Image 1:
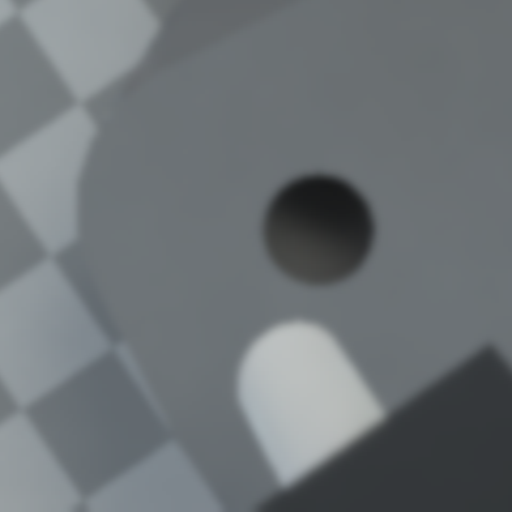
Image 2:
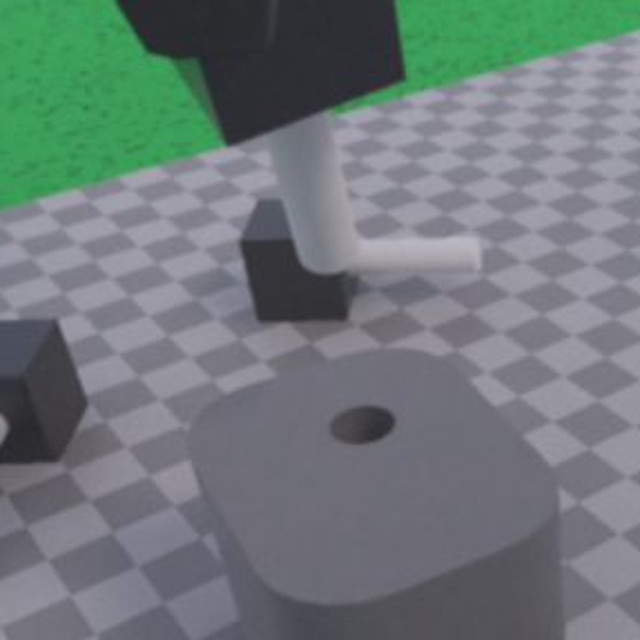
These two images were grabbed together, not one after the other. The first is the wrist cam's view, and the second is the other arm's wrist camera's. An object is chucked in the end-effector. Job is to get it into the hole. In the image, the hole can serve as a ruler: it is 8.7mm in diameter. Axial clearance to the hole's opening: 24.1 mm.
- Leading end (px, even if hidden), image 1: [288, 372]
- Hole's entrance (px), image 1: [318, 229]
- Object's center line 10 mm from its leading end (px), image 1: [330, 442]
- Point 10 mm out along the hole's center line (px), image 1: [307, 281]
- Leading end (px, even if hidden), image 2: [330, 256]
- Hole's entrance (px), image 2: [362, 424]
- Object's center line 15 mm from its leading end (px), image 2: [304, 155]
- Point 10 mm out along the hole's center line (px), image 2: [350, 359]
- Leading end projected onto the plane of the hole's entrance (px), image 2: [361, 424]
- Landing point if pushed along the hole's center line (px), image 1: [318, 232]
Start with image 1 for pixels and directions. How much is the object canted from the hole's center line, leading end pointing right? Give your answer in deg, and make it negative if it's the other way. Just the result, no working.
-19
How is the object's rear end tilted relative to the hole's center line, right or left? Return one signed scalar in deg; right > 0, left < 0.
19
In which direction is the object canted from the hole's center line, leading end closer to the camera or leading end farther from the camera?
Farther
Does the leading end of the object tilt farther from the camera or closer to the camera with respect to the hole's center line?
Farther
